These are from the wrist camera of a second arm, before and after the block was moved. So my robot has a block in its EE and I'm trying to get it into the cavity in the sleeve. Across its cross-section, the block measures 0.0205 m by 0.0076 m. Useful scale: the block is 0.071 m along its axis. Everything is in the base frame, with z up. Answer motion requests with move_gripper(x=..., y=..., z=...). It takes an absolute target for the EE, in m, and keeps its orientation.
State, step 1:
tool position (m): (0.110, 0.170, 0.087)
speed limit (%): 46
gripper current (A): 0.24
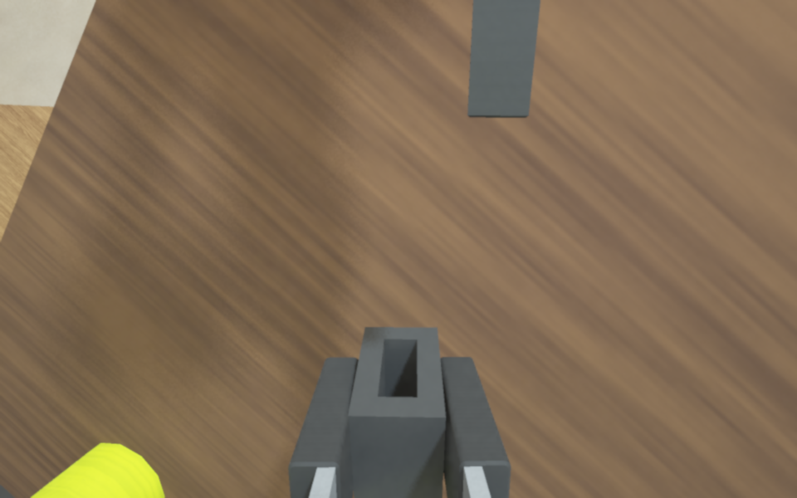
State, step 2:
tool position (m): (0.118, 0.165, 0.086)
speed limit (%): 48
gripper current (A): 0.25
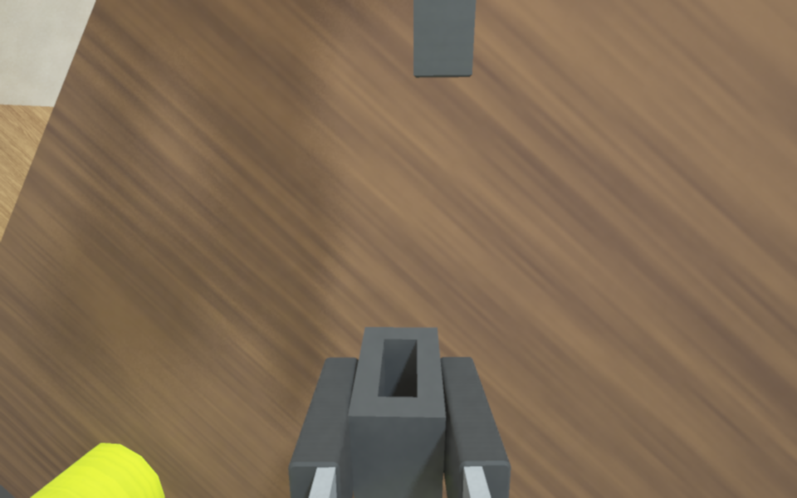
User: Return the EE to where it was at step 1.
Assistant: move_gripper(x=0.110, y=0.170, z=0.087)
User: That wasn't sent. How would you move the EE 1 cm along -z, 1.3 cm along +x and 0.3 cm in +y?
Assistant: move_gripper(x=0.131, y=0.168, z=0.076)
